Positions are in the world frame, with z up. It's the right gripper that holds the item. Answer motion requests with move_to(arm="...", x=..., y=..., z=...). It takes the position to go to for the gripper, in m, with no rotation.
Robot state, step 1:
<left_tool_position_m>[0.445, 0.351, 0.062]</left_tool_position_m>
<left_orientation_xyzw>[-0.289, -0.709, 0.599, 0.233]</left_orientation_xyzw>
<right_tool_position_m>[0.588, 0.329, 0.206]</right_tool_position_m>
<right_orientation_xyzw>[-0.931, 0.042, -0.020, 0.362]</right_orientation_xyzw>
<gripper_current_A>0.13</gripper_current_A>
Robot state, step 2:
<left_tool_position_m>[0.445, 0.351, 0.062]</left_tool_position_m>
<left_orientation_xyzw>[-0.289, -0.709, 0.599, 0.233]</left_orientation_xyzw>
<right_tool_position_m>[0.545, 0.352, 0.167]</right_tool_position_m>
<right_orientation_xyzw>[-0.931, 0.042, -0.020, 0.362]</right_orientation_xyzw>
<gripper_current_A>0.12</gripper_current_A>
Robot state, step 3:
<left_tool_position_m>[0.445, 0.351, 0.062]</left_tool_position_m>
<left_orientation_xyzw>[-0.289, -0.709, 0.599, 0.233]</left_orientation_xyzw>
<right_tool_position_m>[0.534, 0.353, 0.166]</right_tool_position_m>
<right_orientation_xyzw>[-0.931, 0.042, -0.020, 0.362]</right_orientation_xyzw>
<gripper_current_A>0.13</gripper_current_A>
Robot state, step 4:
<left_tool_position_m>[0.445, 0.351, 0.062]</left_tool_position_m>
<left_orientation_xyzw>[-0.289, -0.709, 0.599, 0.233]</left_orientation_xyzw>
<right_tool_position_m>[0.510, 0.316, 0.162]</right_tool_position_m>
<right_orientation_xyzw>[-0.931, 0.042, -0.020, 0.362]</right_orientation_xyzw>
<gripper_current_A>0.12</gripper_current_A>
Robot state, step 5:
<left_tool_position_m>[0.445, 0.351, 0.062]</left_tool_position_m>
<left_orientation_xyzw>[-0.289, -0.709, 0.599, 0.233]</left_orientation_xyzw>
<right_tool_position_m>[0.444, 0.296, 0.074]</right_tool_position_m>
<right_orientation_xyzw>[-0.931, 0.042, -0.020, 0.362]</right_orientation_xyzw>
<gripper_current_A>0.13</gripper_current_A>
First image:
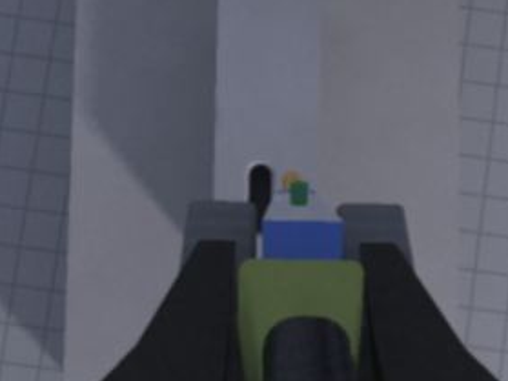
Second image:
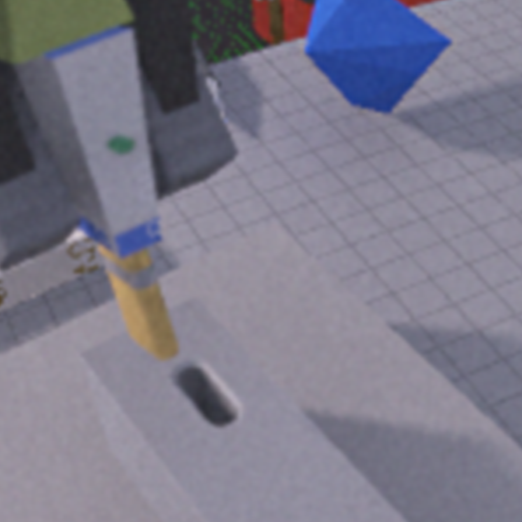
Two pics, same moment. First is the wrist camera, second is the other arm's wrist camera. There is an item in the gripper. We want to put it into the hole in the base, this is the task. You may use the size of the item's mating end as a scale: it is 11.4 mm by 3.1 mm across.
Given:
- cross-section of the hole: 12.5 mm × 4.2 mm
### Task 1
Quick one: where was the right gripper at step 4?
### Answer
[0.510, 0.316, 0.162]
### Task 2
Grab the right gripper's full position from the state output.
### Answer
[0.444, 0.296, 0.074]
